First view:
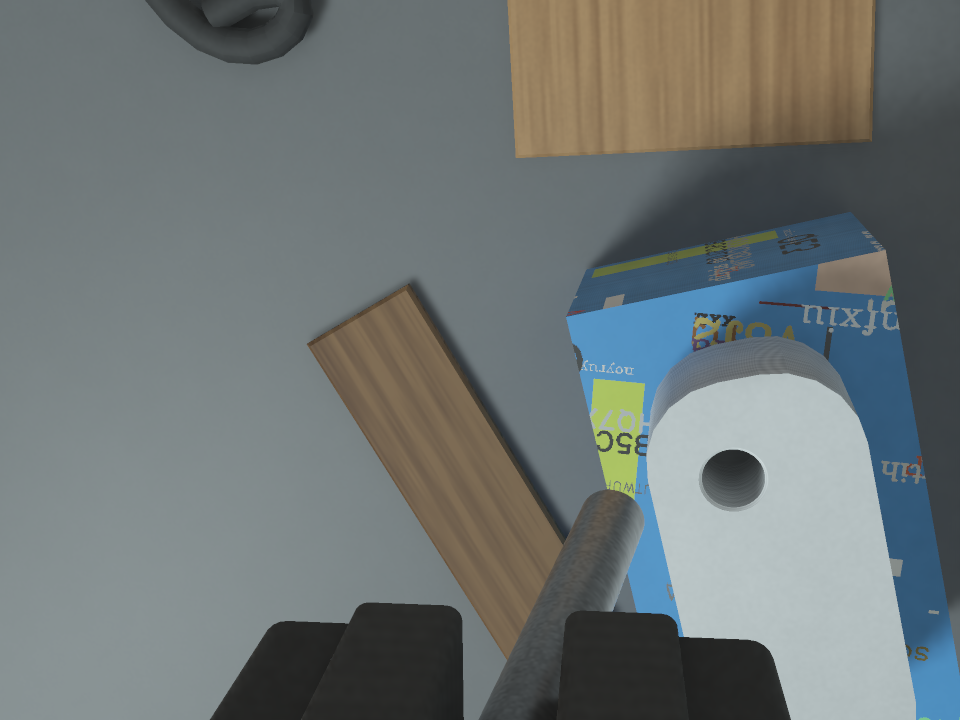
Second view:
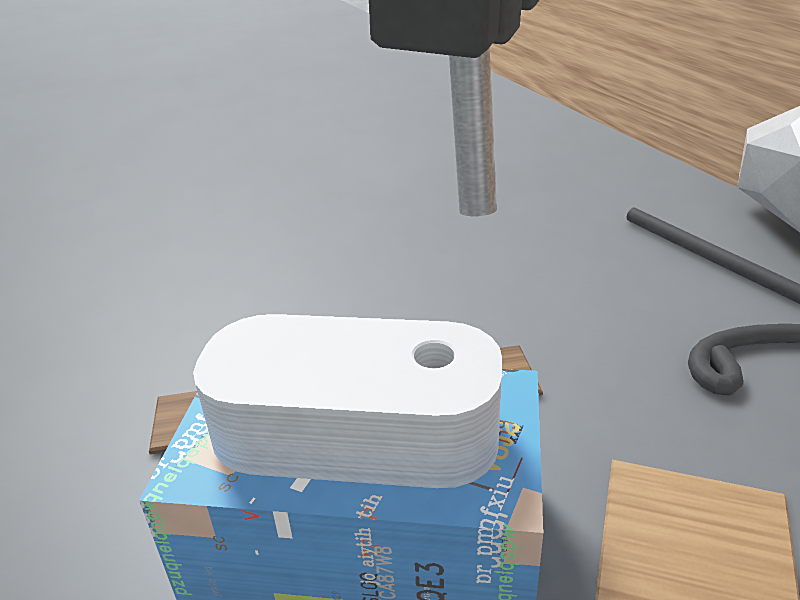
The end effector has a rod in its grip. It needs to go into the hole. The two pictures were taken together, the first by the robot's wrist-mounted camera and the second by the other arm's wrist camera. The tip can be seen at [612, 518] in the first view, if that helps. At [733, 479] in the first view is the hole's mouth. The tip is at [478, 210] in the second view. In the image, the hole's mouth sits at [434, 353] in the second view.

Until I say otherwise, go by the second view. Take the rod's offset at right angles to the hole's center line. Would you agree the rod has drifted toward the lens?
No

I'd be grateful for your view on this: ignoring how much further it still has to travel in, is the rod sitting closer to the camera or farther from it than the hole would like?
farther

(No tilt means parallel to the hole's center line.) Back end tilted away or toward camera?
away
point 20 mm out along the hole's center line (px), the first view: [740, 549]
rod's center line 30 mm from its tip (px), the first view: [533, 701]
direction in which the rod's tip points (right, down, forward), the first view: [0.31, -0.37, 0.88]
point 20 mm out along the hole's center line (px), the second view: [432, 259]
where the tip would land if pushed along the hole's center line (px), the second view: [476, 317]
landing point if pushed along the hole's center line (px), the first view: [624, 442]

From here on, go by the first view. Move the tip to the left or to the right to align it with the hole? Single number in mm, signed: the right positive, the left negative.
13.1

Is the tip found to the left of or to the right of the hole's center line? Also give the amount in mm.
left, 13.1 mm

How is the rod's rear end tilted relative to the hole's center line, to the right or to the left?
left

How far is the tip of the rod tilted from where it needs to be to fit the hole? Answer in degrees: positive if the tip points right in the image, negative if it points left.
+8°
